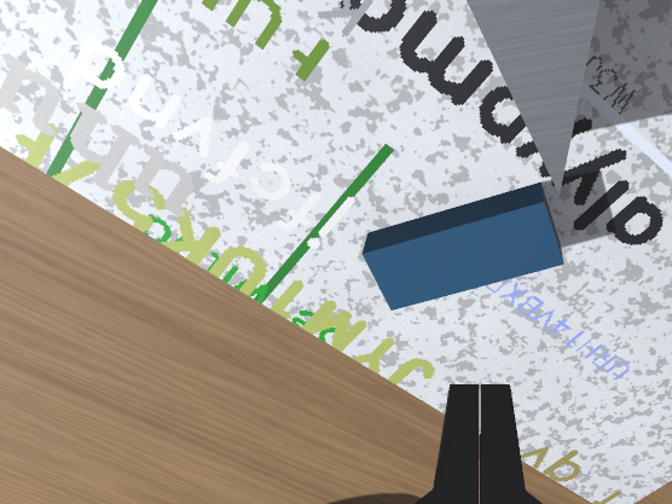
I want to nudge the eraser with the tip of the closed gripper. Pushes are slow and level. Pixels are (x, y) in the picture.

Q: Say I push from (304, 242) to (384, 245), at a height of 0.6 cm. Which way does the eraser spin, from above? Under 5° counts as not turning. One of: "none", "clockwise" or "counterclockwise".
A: none
